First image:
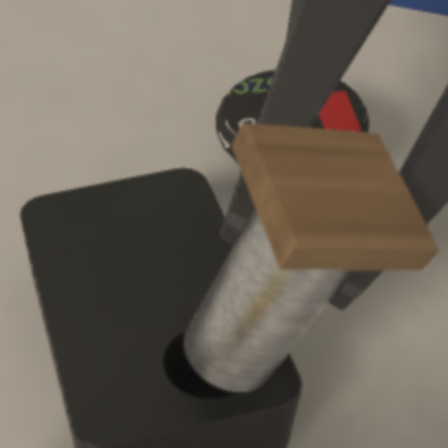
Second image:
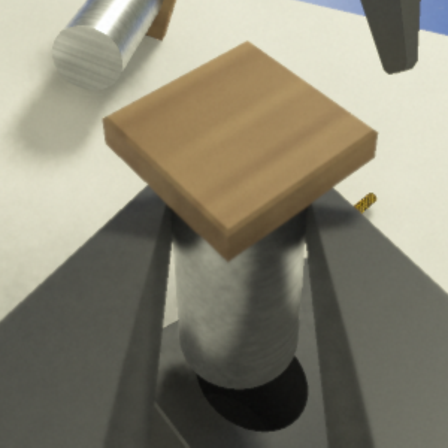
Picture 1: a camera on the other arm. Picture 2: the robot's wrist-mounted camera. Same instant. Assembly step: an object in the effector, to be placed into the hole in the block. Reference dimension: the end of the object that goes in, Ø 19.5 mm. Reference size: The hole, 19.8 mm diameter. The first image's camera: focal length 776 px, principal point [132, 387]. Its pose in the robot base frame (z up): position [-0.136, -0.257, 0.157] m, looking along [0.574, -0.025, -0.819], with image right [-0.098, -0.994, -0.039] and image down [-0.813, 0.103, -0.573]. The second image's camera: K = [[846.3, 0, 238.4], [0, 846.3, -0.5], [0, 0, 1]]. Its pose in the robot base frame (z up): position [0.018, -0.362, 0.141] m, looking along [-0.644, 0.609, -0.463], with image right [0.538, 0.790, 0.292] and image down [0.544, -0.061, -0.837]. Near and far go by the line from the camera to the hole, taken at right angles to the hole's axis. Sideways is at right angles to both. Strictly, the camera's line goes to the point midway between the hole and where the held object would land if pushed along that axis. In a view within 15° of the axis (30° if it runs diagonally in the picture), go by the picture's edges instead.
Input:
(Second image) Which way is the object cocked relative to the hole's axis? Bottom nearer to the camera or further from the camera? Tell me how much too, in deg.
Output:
12° further

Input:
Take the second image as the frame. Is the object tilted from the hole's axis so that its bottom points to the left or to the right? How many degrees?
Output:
13° right

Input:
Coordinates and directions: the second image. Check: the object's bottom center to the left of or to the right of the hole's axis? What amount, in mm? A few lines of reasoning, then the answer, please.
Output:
Bottom at [238, 332], hole at [252, 376]
Gap along the axis ≈ 8.1 mm
Pushed straight in, it lands at [224, 363]
Its miss has a component of 30.5 px to the left
Scale that way ≈ 6.07 px/mm
Offset = 30.5 / 6.07 = 5.0 mm
Final answer: 5.0 mm left
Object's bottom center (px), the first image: [229, 350]
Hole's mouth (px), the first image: [208, 361]
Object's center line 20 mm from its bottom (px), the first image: [269, 290]
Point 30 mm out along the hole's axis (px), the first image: [215, 264]
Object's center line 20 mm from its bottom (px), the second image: [238, 253]
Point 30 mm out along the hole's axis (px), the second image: [312, 251]
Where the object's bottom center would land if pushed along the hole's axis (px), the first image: [226, 374]
